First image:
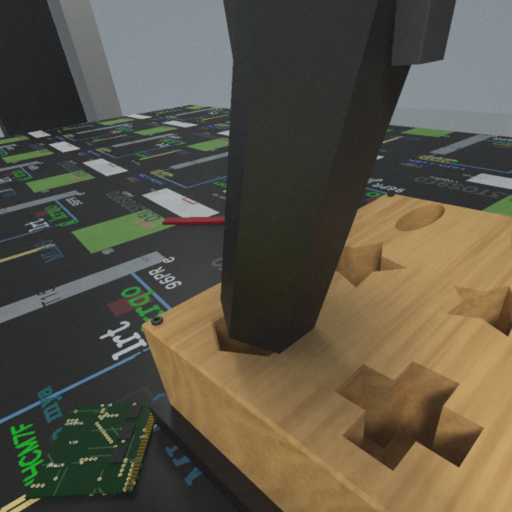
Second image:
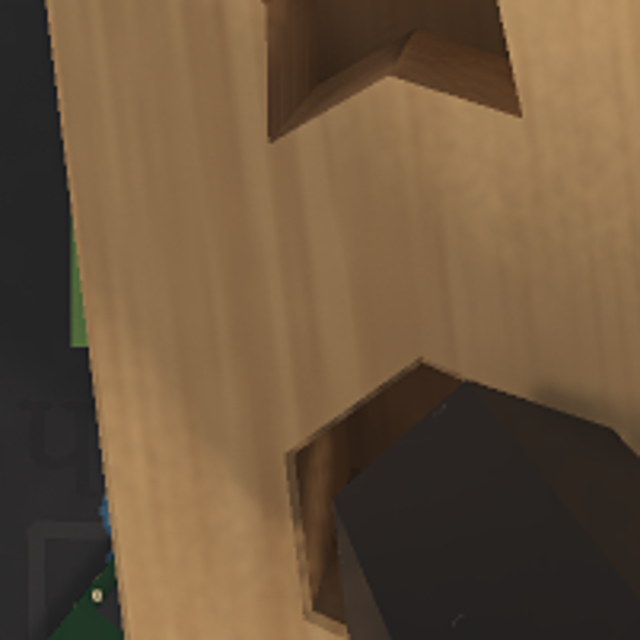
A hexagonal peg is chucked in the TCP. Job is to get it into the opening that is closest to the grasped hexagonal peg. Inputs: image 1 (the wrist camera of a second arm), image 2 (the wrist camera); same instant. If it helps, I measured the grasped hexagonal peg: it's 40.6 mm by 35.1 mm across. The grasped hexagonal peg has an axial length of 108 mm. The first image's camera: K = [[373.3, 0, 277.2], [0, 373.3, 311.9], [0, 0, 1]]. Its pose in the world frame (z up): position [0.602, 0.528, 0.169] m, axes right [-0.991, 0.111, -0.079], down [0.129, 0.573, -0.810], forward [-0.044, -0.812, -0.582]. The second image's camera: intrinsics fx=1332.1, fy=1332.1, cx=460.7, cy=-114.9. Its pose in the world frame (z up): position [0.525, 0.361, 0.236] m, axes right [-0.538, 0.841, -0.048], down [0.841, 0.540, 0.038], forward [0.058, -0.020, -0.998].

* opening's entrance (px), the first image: [256, 324]
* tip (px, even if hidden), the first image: [266, 315]
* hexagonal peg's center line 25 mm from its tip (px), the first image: [275, 271]
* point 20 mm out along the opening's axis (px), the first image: [251, 285]
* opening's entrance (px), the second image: [440, 524]
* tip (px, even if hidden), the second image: [482, 539]
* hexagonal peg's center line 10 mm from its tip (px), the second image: [508, 582]
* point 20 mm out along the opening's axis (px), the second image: [428, 617]
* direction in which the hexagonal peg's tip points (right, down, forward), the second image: [-0.28, -0.01, 0.96]
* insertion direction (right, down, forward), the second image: [0.05, -0.04, 1.00]
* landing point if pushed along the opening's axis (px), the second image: [484, 510]
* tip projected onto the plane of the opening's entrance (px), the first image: [268, 328]

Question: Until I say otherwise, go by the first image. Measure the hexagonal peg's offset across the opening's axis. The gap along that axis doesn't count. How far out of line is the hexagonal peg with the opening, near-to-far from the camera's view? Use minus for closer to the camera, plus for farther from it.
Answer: -3.6 mm

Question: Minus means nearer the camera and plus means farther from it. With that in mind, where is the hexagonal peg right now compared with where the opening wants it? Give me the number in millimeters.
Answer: -3.6 mm

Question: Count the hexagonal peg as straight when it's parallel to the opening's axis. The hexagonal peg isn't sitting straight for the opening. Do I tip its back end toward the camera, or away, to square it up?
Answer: Away

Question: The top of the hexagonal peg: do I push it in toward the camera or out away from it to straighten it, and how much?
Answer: Out away from the camera, 15 degrees

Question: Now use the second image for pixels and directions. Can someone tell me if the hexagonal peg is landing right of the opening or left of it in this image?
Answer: It's landing right of it.
